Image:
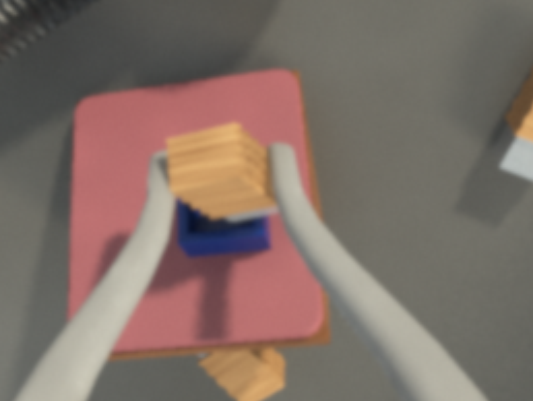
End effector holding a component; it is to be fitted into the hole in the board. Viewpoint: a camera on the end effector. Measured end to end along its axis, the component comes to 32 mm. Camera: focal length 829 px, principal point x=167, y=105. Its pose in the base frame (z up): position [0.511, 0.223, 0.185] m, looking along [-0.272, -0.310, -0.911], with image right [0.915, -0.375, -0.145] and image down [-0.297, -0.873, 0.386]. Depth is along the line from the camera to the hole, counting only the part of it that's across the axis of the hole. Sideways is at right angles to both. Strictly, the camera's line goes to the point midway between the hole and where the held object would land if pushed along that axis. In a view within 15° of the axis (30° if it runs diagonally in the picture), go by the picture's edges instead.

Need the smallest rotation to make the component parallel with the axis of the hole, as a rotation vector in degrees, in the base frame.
[-3, 8, -9]
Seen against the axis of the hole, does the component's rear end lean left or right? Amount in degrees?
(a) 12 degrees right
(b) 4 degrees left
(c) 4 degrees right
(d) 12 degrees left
d
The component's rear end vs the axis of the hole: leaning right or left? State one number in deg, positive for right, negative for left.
-12
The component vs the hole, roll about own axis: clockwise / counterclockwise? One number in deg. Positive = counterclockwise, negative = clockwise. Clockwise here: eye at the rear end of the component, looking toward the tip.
1
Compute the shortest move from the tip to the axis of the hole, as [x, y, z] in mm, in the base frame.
[-9.4, 1.4, 0.3]
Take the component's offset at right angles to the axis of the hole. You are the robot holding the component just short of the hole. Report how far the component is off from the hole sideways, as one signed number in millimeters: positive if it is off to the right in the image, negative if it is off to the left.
+9 mm
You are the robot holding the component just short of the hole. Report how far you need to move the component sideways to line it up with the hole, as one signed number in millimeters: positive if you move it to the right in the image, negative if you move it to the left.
-9 mm
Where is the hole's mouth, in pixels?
x=218, y=206
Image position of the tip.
x=257, y=197
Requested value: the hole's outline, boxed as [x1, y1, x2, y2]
[186, 180, 252, 232]
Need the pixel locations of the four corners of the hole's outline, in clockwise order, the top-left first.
x=186, y=188, x=249, y=180, x=252, y=225, x=187, y=232
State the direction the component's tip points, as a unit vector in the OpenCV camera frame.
[0.44, 0.34, 0.83]
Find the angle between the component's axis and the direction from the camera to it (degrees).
25 degrees
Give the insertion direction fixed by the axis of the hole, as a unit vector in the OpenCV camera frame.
[0.25, 0.44, 0.86]
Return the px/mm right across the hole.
4.3
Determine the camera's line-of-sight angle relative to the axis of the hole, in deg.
23 degrees
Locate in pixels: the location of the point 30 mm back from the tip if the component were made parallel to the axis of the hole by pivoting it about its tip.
x=234, y=145
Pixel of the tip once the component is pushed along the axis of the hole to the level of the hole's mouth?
x=258, y=200
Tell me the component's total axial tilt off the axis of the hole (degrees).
12 degrees
